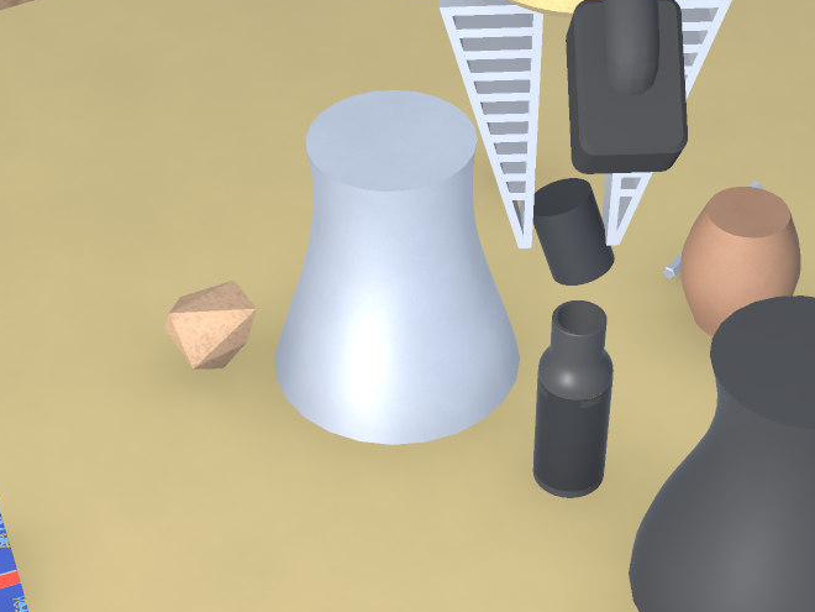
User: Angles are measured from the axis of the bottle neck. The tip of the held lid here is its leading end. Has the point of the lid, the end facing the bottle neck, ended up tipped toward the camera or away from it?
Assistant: Toward the camera
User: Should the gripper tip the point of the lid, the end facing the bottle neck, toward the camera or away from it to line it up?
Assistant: Away from it
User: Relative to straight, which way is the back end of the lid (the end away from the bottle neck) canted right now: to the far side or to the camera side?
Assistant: Far side
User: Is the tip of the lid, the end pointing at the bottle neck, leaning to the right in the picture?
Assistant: Yes
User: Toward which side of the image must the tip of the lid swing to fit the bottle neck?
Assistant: Left
